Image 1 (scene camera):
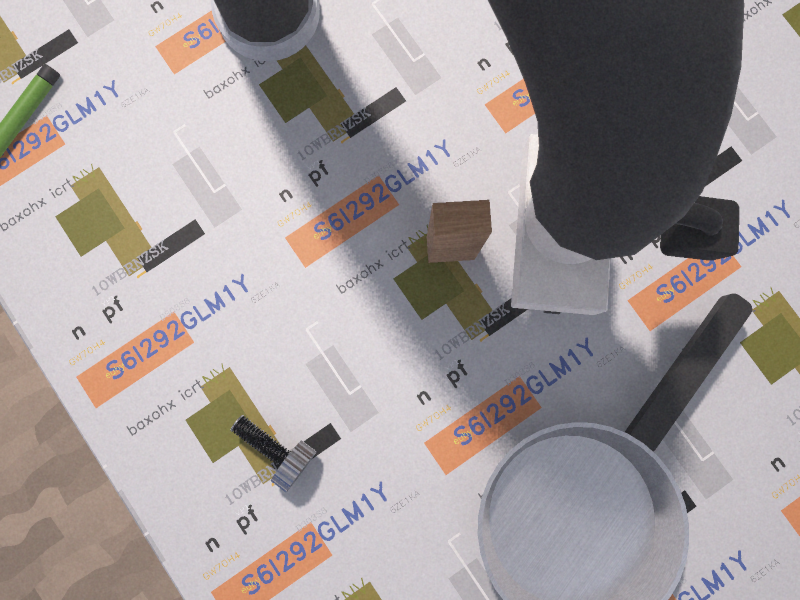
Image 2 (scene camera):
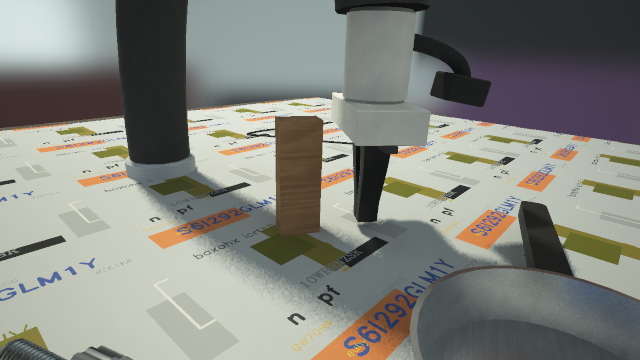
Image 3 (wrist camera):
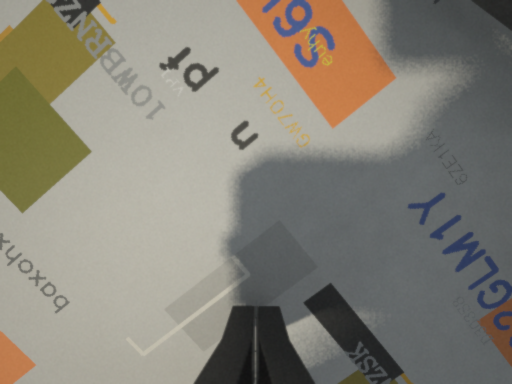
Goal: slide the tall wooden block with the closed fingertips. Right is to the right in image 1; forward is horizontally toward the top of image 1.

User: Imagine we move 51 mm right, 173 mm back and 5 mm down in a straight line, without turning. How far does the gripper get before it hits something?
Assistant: About 126 mm
